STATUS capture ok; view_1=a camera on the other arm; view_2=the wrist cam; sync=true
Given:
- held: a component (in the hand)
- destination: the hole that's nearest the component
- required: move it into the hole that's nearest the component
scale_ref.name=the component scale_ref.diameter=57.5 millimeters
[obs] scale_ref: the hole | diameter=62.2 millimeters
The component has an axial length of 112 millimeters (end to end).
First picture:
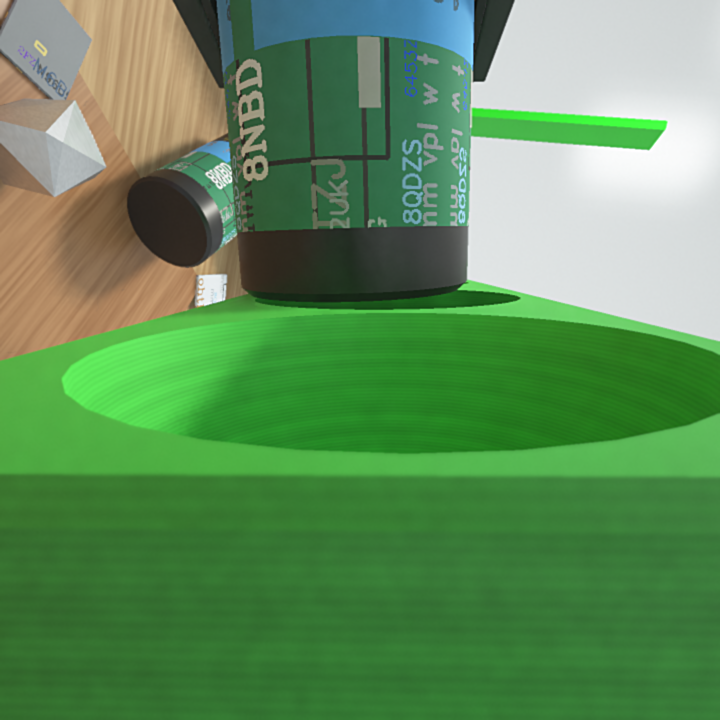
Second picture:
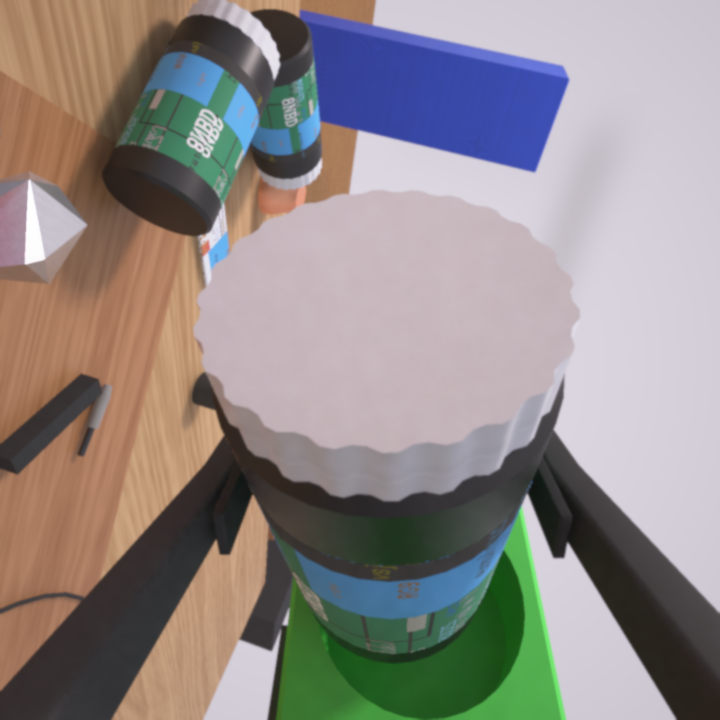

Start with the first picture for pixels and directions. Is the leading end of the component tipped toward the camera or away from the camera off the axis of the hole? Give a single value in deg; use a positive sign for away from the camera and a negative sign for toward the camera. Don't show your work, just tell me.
2
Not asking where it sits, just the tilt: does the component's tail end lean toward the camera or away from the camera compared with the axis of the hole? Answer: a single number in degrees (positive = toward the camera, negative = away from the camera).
2
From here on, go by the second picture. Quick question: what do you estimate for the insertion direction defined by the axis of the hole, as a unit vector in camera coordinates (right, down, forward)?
[0.04, 0.69, 0.73]
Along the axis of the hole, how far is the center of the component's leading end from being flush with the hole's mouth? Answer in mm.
1 mm
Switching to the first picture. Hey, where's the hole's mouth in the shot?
(386, 296)
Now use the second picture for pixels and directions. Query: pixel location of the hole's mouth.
(419, 594)
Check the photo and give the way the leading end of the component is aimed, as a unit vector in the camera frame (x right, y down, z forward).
[0.06, 0.66, 0.75]
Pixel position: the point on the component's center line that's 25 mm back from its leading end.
(390, 527)
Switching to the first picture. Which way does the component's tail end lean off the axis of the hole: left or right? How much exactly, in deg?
1° left
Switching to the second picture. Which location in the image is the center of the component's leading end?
(391, 559)
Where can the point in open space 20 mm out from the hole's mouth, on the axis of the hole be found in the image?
(421, 569)
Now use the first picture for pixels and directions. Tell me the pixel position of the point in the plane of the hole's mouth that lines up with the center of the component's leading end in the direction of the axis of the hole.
(354, 294)
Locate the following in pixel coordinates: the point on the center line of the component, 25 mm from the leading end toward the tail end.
(351, 188)
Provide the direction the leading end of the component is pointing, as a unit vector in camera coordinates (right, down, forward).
[0.03, 0.97, 0.24]
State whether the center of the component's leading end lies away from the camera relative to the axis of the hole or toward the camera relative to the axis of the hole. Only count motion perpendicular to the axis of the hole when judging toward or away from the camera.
away
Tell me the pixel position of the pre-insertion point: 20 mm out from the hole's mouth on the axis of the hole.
(385, 210)
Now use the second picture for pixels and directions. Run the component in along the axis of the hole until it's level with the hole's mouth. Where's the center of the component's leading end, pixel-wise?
(391, 561)
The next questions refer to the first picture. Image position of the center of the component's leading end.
(354, 289)
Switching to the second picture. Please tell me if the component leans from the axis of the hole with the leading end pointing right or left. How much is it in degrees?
1° right
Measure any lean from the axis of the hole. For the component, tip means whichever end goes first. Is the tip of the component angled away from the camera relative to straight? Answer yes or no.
yes
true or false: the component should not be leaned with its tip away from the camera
true
